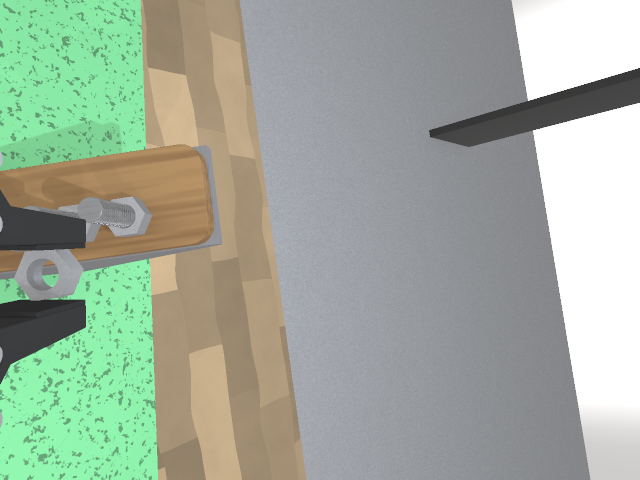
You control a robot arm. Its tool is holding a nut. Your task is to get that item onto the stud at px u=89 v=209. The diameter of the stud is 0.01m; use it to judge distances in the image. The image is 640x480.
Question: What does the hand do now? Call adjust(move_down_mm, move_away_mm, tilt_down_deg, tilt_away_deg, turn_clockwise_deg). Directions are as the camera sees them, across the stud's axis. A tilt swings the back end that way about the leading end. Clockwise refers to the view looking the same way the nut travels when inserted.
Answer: adjust(-23.0, -0.1, -2, 3, 0)
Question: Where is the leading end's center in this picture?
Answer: (57, 272)
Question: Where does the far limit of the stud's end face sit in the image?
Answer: (76, 208)
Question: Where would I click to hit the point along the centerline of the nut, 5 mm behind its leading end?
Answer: (48, 273)
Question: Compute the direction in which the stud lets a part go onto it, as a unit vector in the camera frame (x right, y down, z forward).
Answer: [0.05, 0.05, 1.00]
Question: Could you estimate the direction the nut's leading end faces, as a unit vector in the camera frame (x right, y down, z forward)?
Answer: [0.00, 0.00, 1.00]
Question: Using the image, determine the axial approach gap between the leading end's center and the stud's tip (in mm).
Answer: 16 mm
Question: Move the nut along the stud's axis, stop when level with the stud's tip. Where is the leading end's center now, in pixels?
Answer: (83, 271)
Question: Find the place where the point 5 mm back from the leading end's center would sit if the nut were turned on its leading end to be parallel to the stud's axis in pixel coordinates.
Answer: (47, 273)
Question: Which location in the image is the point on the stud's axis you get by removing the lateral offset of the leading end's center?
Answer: (63, 204)
